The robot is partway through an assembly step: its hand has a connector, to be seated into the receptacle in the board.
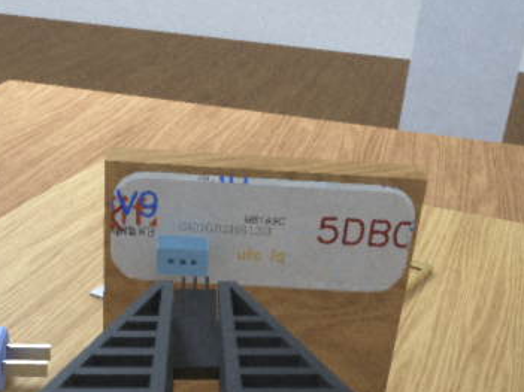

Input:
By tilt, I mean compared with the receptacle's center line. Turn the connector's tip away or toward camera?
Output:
away
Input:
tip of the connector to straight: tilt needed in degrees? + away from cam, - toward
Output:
+8.4°
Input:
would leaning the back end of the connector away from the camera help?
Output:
no
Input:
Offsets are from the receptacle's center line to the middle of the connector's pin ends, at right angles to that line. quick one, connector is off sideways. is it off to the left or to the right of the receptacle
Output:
to the right
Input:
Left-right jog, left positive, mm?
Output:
2.9 mm
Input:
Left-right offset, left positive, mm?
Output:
-2.9 mm
